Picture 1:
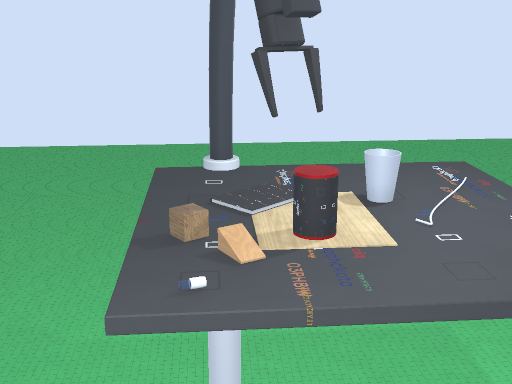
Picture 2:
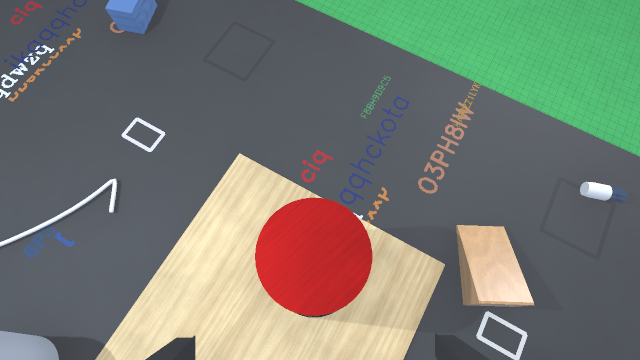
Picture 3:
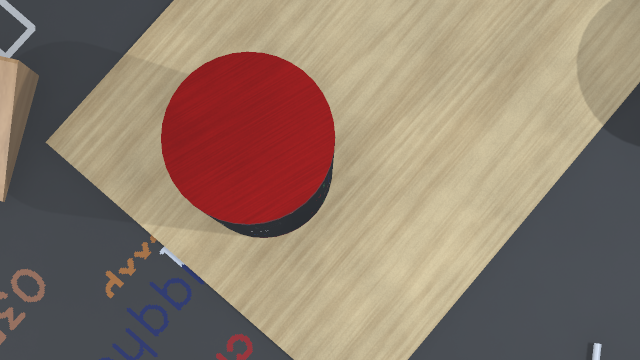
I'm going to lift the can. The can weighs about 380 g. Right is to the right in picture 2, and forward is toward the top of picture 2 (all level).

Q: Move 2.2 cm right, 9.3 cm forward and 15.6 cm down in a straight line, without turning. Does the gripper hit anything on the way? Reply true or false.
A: true
